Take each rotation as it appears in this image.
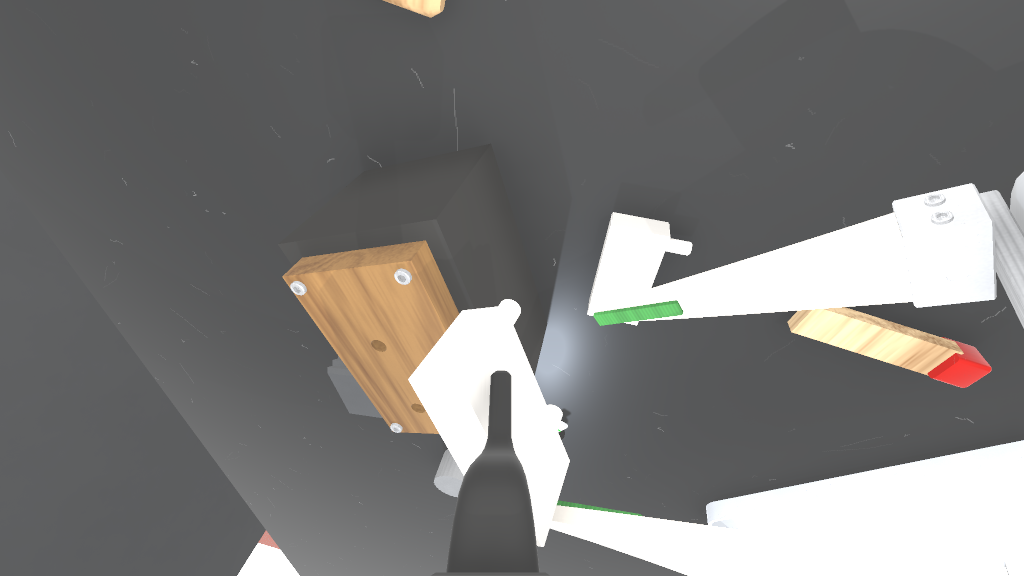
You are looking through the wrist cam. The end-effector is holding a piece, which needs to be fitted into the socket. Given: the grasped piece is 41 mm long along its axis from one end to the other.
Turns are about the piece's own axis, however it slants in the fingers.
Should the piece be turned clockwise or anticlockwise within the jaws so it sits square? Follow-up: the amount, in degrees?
clockwise, 23°
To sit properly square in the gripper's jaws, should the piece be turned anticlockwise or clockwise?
clockwise
